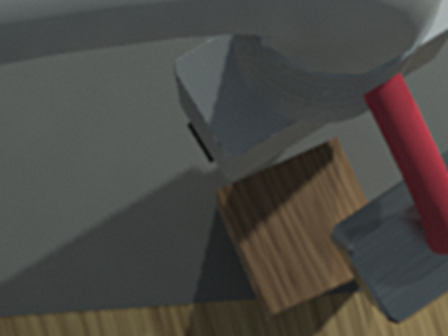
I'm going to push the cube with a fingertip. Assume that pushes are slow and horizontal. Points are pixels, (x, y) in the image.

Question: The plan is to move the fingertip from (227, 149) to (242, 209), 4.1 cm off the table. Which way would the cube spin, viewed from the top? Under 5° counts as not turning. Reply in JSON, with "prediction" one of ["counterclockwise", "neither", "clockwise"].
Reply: {"prediction": "counterclockwise"}
